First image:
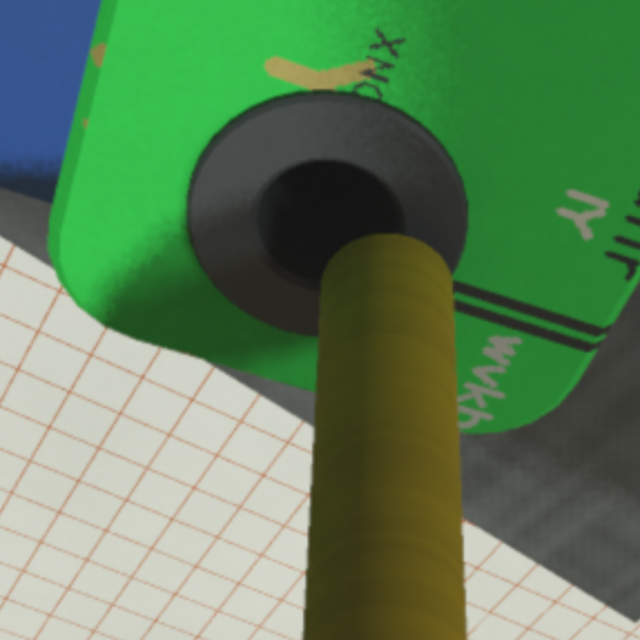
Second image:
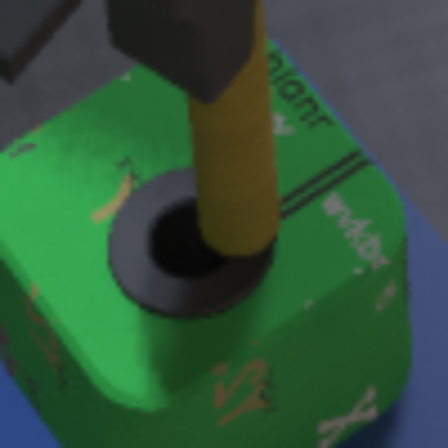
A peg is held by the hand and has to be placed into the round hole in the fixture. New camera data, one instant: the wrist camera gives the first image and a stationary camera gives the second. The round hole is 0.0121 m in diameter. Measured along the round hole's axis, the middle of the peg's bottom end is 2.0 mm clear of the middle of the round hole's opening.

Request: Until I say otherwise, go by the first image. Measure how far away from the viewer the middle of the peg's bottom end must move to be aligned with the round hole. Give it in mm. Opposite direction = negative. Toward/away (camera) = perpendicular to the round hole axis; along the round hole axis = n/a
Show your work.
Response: The first image: tip at (387, 290), round hole at (327, 227)
The second image: tip at (240, 220), round hole at (191, 238)
Let g be the gap along the axis, d the offset away from the first image's camera, and s the offset to the right in the first image
s ≈ 5.3 mm
In the first image it looks 4.9 mm out along the axis: 0.56 g + 0.83 d - 0.03 s = 4.9
In the second image it looks 1.5 mm out along the axis: 0.54 g - 0.58 d + 0.61 s = 1.5
Solving: g = 1.9 mm, d = 4.8 mm
Answer: -4.8
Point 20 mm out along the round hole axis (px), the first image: (319, 378)
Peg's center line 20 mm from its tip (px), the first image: (386, 444)
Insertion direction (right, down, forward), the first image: [0.00, -0.76, 0.65]
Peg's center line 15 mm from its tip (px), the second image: (234, 158)
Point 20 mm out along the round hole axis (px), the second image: (182, 157)
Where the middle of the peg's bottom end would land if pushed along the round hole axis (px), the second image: (240, 228)
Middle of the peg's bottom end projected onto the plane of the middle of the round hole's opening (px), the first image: (387, 276)
